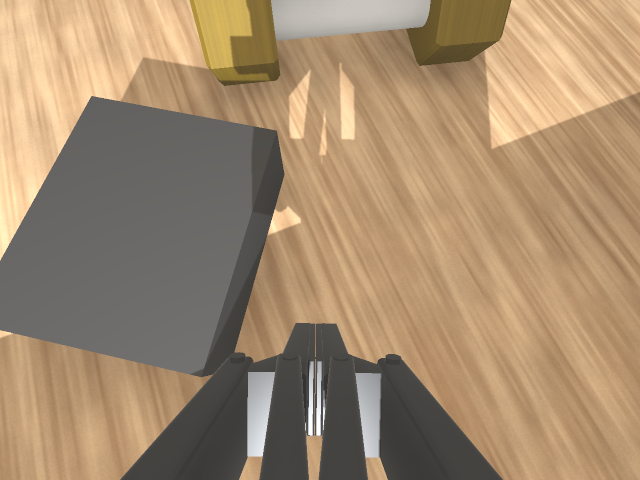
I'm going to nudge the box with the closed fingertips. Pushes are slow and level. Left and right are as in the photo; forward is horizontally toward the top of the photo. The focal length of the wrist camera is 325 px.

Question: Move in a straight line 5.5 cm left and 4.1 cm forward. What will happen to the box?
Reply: It slides along with almost no turn.
